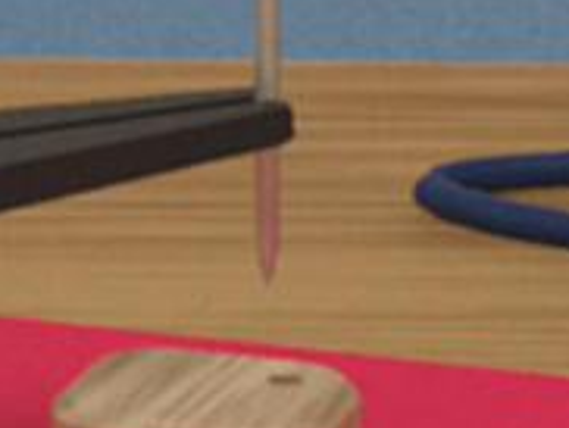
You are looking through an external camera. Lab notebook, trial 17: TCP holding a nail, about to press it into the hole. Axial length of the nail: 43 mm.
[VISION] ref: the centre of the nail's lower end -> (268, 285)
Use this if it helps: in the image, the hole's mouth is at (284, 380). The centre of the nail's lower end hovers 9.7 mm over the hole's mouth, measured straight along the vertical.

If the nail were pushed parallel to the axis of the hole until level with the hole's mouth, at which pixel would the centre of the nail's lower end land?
(267, 358)

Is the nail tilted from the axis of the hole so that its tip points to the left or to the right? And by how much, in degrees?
1° right

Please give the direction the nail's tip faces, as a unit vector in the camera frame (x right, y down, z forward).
[0.00, 1.00, 0.08]

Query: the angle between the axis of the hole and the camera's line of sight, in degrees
71

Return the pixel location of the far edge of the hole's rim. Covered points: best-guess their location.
(284, 374)

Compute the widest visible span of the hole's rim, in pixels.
35

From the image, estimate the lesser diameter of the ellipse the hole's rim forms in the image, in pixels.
12

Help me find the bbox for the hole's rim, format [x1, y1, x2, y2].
[266, 374, 301, 385]

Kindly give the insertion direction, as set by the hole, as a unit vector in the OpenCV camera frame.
[-0.01, 0.99, 0.12]

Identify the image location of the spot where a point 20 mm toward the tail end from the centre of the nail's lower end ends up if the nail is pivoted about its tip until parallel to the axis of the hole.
(269, 132)

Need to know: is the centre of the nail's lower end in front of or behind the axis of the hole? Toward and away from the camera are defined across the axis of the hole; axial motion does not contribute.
behind

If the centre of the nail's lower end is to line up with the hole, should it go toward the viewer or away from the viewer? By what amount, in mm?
8.1 mm toward

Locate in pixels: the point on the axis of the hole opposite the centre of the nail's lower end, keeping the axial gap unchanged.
(284, 305)

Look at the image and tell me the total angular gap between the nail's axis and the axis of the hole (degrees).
2
